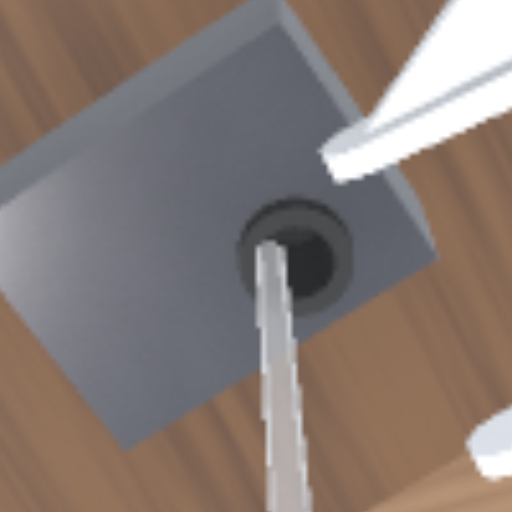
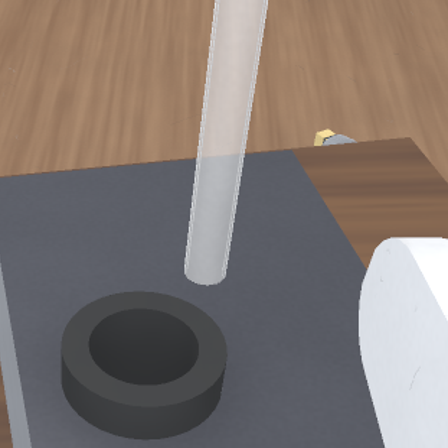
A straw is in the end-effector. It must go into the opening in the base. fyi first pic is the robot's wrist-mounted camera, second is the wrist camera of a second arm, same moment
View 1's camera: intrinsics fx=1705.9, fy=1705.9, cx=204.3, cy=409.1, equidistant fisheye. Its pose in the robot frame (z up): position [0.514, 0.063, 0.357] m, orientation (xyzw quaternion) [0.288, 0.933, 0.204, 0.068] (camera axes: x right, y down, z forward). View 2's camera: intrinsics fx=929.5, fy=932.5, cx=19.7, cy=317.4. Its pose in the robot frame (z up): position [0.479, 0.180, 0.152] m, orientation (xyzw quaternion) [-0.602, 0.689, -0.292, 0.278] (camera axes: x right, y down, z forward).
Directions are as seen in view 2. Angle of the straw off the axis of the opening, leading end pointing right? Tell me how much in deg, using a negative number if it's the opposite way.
0

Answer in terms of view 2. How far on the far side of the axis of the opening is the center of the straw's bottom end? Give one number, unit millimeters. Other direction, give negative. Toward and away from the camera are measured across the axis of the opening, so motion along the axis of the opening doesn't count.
3.4

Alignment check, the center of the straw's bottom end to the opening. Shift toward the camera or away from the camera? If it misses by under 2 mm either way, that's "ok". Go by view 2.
Toward
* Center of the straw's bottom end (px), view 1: (269, 254)
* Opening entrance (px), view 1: (296, 263)
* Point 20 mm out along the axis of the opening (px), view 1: (301, 303)
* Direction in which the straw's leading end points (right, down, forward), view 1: [0.01, -0.42, 0.91]
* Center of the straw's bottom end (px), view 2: (204, 271)
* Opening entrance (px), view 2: (143, 345)
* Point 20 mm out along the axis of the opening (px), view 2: (153, 216)
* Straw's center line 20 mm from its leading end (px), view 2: (224, 126)
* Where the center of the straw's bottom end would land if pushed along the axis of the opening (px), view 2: (196, 332)
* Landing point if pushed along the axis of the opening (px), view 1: (268, 235)
